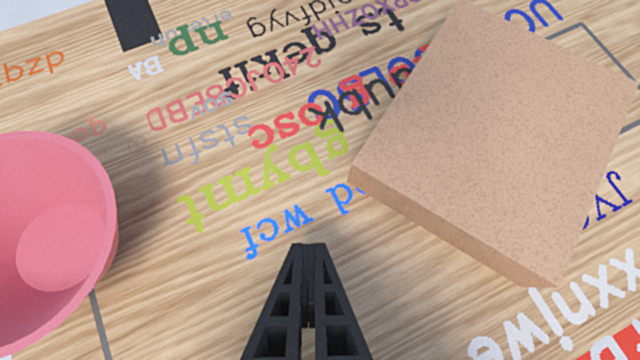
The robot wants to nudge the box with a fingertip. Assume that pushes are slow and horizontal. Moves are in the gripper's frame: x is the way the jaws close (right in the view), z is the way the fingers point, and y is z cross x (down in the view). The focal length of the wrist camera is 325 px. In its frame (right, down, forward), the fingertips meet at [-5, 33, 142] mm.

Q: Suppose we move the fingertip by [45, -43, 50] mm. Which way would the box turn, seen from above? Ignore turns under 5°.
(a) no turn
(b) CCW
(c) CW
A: c

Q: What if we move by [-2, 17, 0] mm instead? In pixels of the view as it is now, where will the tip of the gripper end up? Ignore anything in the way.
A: [304, 281]

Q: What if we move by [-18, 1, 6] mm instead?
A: [268, 247]

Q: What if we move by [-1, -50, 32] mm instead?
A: [305, 120]

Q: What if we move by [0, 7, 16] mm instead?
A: [309, 241]

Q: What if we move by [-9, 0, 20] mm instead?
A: [290, 226]
